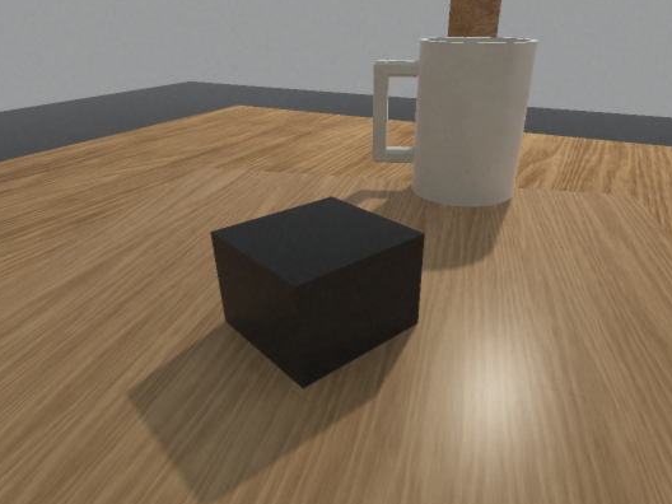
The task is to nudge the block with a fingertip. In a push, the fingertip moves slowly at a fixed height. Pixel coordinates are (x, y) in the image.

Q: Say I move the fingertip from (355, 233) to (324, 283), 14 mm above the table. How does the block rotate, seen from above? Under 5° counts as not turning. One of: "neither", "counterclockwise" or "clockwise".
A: counterclockwise
